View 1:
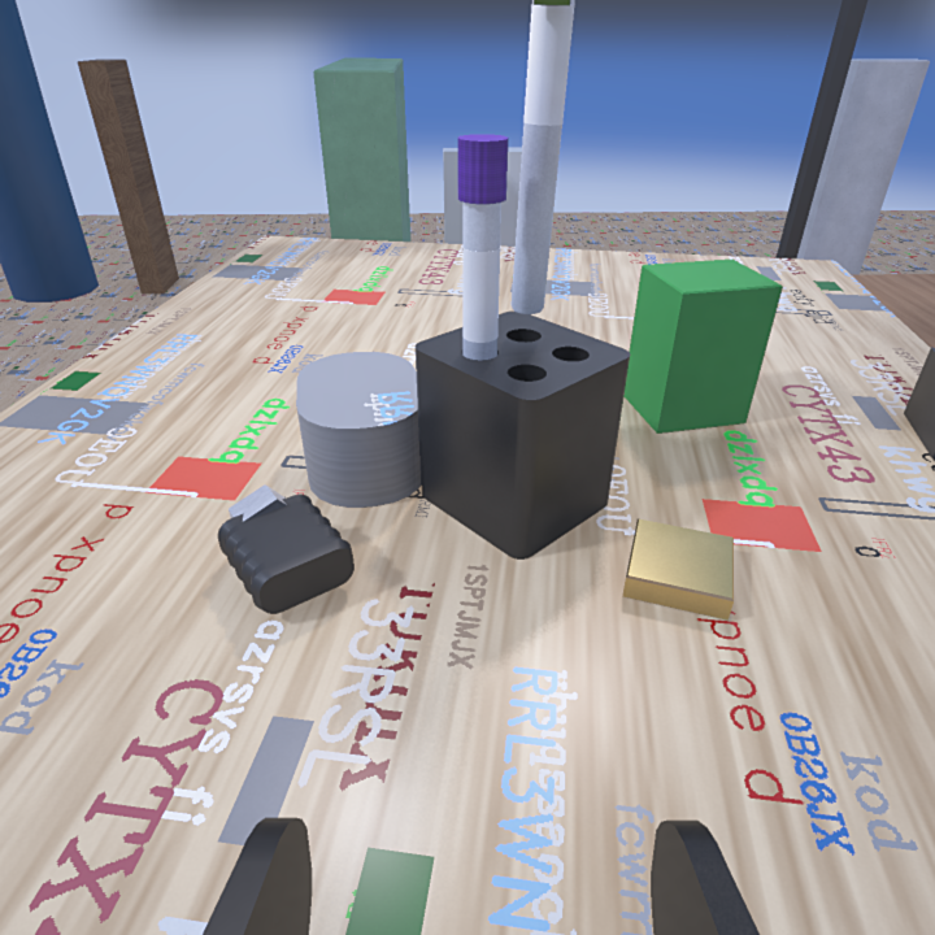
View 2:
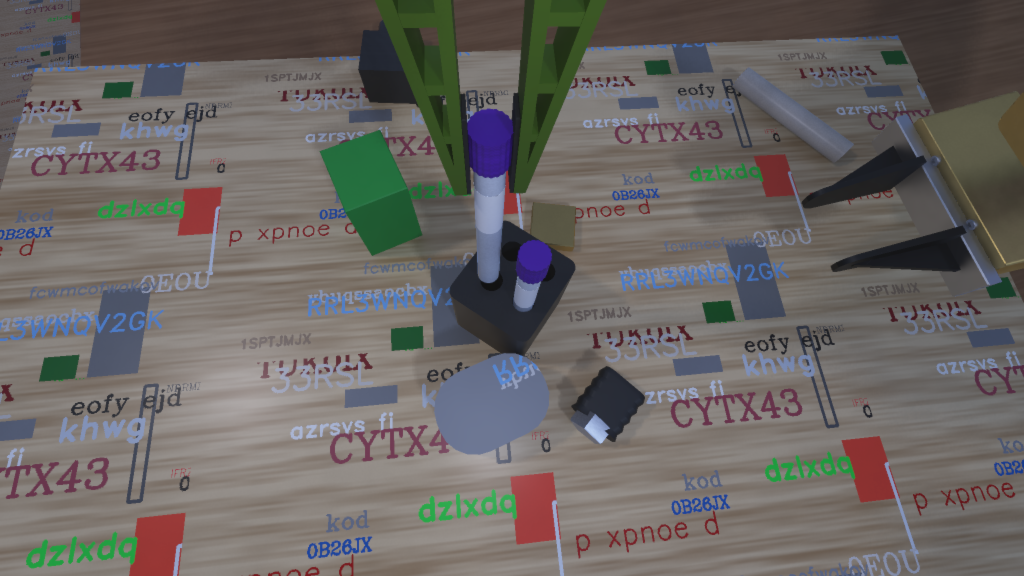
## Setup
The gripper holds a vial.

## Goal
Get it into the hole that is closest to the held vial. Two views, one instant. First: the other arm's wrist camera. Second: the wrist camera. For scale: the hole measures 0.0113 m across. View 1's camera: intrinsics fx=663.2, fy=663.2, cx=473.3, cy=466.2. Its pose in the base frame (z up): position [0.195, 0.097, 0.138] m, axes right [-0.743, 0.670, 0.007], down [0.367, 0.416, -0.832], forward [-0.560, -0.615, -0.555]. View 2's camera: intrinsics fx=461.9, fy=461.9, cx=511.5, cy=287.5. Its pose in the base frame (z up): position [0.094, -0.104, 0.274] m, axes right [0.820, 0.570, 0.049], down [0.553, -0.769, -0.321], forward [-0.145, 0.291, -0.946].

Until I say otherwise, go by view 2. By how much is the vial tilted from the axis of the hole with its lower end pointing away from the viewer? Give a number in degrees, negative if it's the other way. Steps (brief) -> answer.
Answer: If it were straight, the vial would be seen about 20° from end-on
It's seen about 22° from end-on
Its back end leans 22 - 20 = 2° away from the viewer, so its lower end points toward the viewer
Answer: -2

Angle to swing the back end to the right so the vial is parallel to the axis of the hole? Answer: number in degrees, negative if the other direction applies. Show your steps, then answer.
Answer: Lower end at [488, 273]
50 mm back along its center line: [489, 224]
If it were straight, that would be at [488, 227]
The difference has a component of 0.5 px to the right
At about 2.62 px/mm, that's 0.5 / 2.62 = 0.2 mm
Its back end leans asin(0.2 / 50) = 0° that way
Answer: 0

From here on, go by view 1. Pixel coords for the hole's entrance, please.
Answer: [523, 335]

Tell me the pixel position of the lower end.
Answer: [527, 308]

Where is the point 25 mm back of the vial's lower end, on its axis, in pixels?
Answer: [534, 226]

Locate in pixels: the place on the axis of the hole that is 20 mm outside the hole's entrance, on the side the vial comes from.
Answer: [527, 272]

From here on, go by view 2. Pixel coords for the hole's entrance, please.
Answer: [491, 280]

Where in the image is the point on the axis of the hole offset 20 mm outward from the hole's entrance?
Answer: [491, 265]

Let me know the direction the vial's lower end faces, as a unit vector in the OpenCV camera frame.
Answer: [-0.05, 0.35, 0.94]

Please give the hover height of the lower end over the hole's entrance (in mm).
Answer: 8.2

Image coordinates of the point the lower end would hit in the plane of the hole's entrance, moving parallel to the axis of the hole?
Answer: [488, 279]

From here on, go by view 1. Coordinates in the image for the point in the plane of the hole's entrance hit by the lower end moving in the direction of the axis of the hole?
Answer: [525, 333]

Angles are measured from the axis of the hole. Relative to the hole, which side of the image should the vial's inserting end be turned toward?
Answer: Right

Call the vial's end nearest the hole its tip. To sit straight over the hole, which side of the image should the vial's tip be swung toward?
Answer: Right

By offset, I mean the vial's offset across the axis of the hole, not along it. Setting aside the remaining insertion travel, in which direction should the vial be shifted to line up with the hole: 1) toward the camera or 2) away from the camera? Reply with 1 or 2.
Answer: 1

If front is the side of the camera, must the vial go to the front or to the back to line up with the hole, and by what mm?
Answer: To the front, 1.5 mm.
